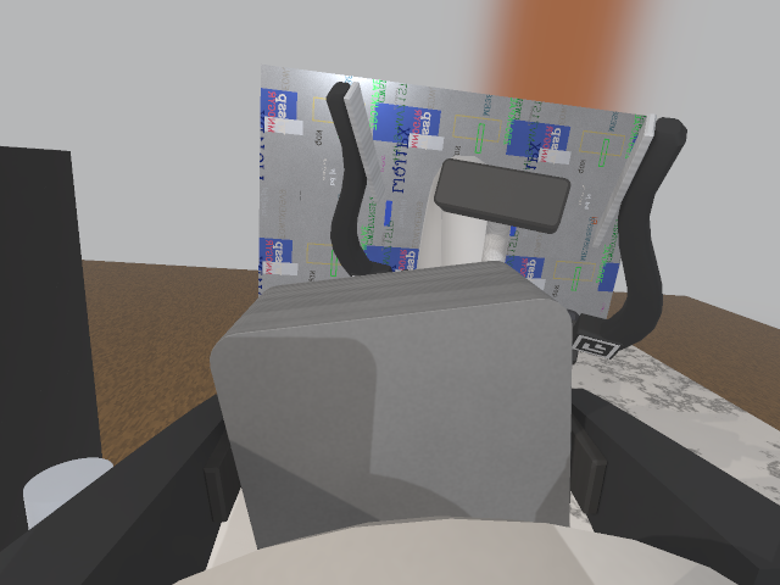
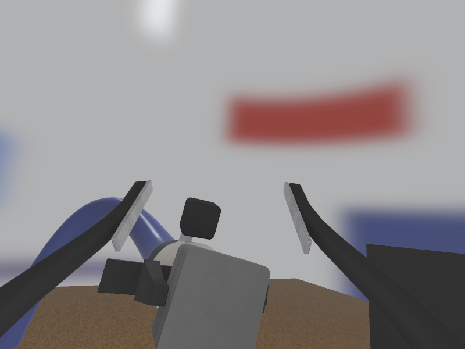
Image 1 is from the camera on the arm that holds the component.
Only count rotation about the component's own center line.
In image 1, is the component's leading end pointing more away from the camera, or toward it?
Away

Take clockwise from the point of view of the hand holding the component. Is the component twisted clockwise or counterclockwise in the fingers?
Counterclockwise
